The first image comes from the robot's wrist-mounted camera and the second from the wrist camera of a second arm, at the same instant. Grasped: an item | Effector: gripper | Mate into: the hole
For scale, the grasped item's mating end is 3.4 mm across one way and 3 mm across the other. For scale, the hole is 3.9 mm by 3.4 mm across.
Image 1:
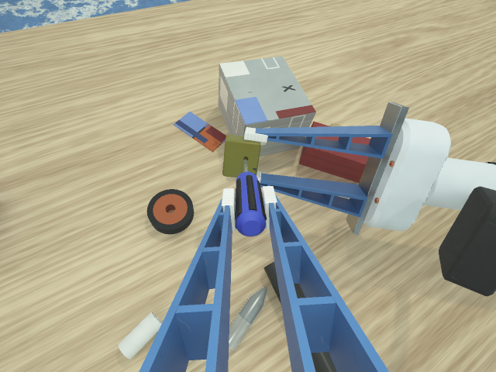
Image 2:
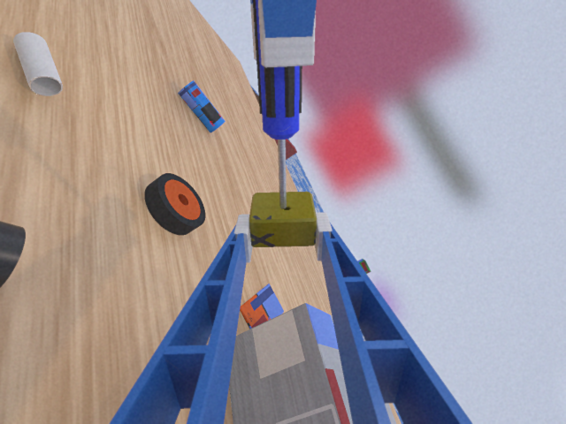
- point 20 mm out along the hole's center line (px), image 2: [286, 171]
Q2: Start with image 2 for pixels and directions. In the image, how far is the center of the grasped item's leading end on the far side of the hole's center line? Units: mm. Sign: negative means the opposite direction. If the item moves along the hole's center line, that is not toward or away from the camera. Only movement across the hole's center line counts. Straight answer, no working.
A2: 0.5
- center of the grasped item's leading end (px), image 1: [245, 160]
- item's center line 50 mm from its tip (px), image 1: [247, 188]
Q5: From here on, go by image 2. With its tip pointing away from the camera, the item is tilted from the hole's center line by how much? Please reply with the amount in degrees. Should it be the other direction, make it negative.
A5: 1
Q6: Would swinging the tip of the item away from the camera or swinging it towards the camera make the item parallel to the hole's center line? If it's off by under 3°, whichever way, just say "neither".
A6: neither
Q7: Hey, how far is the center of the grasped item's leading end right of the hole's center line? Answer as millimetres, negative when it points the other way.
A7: -1.9
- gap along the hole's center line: 0.2 mm
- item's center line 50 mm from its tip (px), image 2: [280, 104]
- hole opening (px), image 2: [286, 208]
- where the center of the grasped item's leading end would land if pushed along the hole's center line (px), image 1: [245, 160]
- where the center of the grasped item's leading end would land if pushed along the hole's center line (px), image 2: [283, 207]
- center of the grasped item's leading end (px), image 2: [283, 207]
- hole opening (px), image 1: [246, 158]
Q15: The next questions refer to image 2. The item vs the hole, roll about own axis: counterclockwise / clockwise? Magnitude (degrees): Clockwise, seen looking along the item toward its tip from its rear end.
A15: Hard to tell from this view: probably between 37° clockwise and 20° counterclockwise. A closer look or another angle would help.
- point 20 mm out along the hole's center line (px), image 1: [246, 168]
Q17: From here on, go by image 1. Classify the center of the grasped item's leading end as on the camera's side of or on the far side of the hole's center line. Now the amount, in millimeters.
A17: far side, 1.7 mm
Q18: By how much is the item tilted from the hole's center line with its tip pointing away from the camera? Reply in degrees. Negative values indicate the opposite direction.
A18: 0
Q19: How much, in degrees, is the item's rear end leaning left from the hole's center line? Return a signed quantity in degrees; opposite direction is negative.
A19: -1
